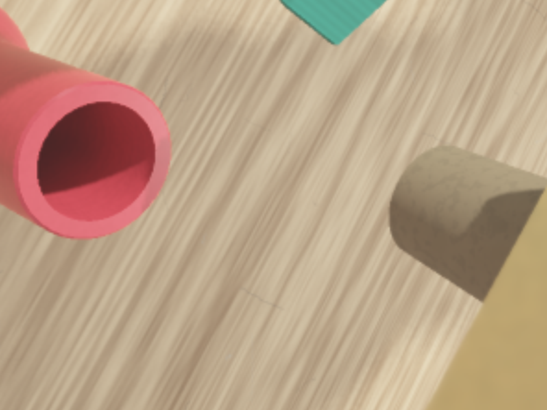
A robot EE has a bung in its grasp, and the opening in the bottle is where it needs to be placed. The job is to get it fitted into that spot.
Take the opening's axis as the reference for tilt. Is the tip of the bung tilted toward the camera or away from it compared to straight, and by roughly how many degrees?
Away from the camera, 3°
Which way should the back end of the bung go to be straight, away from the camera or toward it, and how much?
Away from the camera, 3 degrees.
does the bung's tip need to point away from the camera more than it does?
no
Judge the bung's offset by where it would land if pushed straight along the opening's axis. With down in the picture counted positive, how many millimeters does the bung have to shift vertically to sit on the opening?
11.2 mm
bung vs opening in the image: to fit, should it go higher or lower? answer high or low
low
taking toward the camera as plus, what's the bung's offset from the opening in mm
-15.7 mm
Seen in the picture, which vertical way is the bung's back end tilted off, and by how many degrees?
Down, 5°
